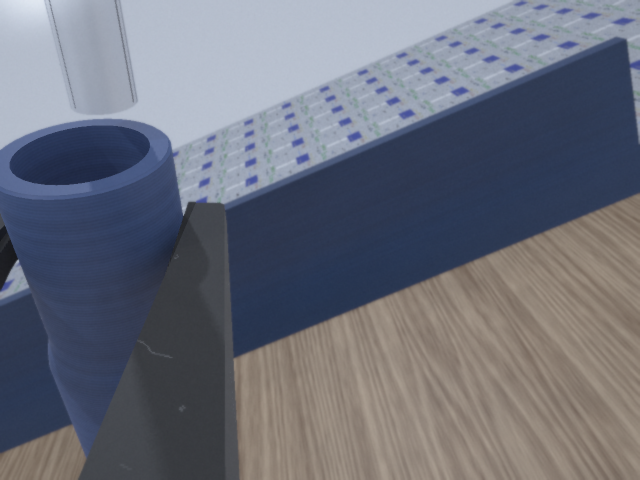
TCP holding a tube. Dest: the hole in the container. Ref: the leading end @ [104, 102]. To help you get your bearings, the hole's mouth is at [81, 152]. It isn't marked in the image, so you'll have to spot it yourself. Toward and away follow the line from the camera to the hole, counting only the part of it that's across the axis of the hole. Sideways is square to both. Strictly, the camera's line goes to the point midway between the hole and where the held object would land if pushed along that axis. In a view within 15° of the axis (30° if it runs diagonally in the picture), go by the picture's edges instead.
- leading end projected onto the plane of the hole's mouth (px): [111, 132]
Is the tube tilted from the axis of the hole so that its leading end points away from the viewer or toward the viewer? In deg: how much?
toward, 0.1°
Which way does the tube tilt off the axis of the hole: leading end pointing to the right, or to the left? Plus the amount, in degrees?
left, 1.0°
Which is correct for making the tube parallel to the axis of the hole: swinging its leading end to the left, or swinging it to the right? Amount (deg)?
right, 1.0°
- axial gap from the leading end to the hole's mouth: 4.9 mm
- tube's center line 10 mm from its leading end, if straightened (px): [89, 35]
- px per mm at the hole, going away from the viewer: 2.9
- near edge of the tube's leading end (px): [108, 114]
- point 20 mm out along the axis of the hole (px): [43, 9]
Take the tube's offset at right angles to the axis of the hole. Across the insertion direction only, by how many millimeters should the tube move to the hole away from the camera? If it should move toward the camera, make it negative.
-5.5 mm
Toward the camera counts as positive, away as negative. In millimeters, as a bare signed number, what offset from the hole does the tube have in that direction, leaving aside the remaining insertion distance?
-5.5
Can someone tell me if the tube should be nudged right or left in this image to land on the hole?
It should be nudged left.
